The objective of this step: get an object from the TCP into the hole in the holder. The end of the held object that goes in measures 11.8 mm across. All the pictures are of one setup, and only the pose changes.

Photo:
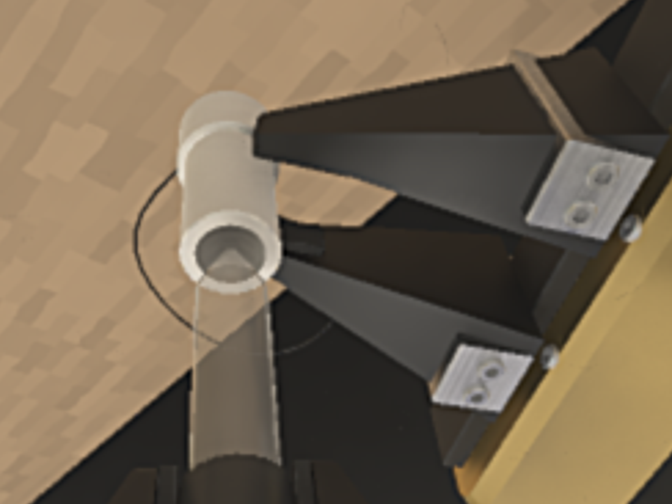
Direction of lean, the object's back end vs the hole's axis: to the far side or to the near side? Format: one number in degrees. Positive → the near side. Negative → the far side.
0

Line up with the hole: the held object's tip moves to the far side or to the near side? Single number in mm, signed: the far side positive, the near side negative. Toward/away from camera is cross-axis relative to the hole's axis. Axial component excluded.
0
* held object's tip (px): (230, 255)
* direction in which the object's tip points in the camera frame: [-0.10, -0.67, 0.73]

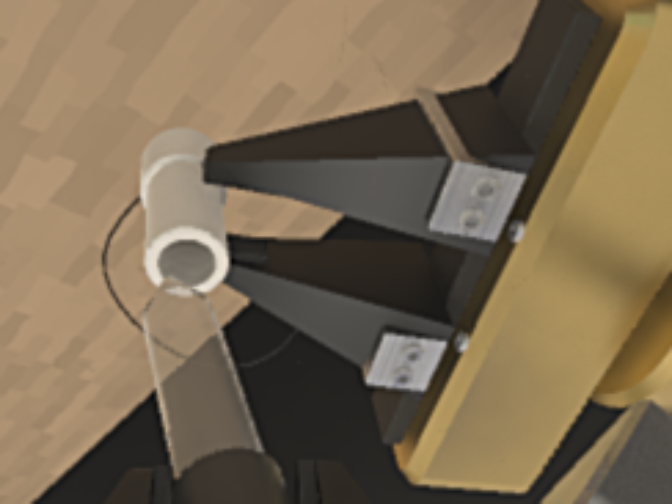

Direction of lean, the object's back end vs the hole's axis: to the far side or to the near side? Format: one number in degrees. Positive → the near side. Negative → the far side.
5

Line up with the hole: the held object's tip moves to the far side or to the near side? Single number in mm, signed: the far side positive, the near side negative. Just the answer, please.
14
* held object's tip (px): (169, 284)
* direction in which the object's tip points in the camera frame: [-0.29, -0.58, 0.76]

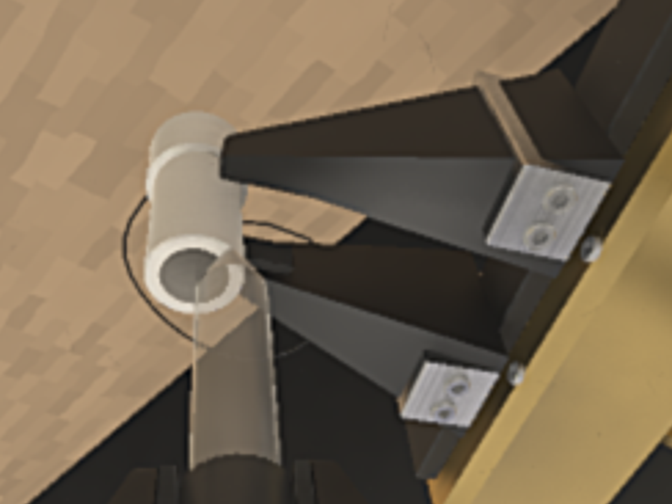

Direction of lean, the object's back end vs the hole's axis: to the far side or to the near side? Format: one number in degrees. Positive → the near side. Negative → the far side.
0

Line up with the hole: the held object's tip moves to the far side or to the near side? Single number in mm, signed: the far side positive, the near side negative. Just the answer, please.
5
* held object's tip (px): (230, 255)
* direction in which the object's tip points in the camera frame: [-0.10, -0.67, 0.73]

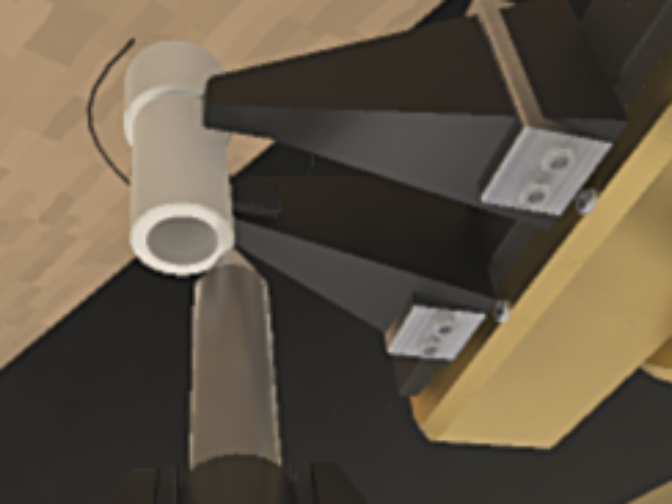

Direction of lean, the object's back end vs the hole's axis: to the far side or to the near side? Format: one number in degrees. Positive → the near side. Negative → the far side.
12

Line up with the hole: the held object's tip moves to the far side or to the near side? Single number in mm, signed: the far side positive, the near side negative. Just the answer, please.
-2
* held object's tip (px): (230, 255)
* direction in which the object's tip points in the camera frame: [-0.10, -0.67, 0.73]

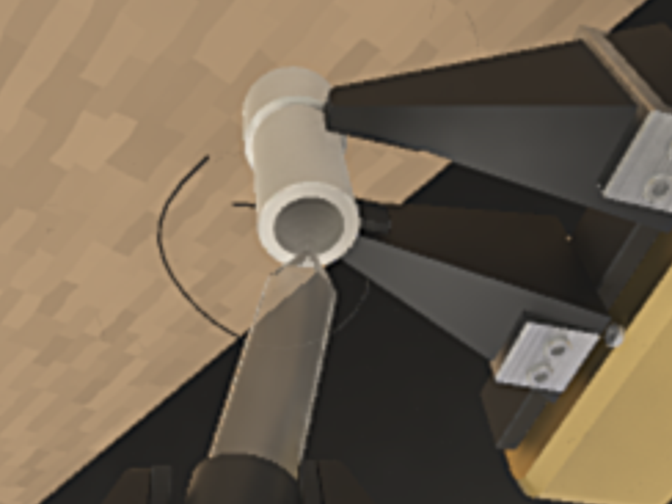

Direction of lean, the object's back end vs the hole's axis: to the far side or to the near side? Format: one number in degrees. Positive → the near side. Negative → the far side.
2

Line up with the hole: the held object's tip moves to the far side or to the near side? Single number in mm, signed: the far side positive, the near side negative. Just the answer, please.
-4
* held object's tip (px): (309, 256)
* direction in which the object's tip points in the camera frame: [0.15, -0.67, 0.73]

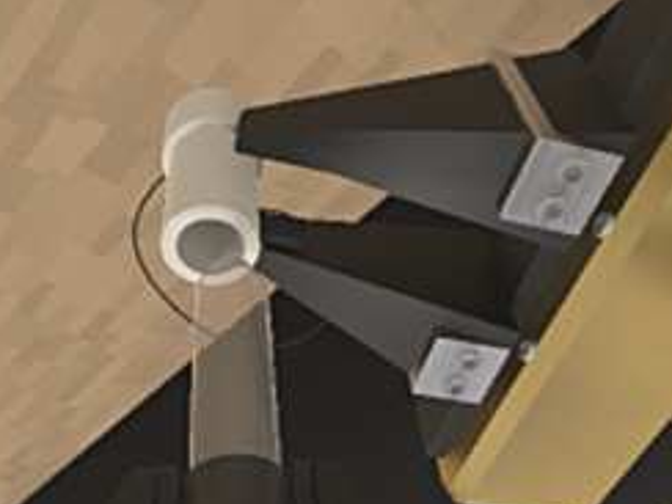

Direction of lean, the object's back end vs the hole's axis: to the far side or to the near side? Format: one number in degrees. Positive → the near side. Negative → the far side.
0

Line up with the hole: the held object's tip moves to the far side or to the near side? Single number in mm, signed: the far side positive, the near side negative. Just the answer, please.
2
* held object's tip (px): (230, 255)
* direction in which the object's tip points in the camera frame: [-0.10, -0.67, 0.73]

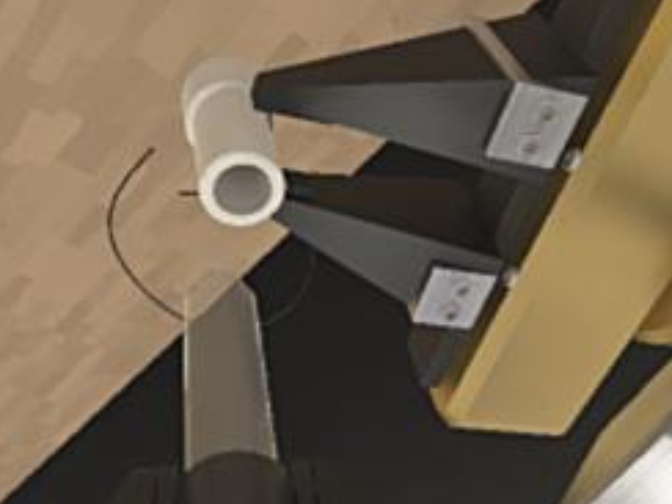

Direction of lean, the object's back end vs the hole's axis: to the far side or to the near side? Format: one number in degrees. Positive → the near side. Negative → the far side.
4

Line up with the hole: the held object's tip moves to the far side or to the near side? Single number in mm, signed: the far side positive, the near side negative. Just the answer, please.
3
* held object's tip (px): (217, 270)
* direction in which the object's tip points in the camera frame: [-0.14, -0.62, 0.77]

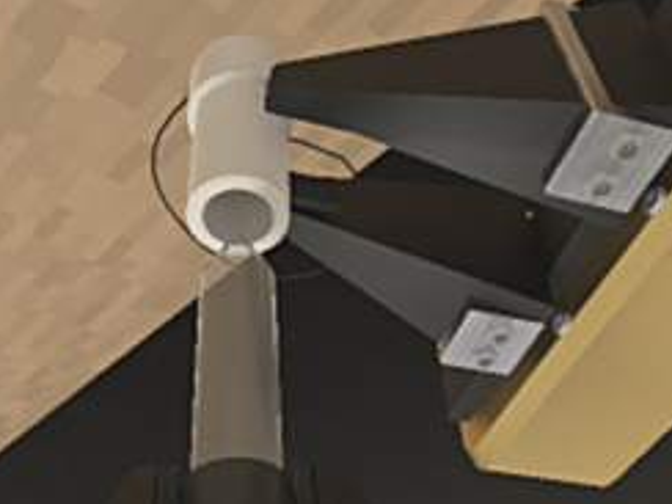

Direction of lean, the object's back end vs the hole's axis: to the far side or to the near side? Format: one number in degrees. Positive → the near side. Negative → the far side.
3

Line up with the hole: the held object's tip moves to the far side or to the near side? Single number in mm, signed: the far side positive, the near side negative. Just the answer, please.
-3
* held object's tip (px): (237, 239)
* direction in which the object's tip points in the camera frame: [-0.07, -0.72, 0.69]
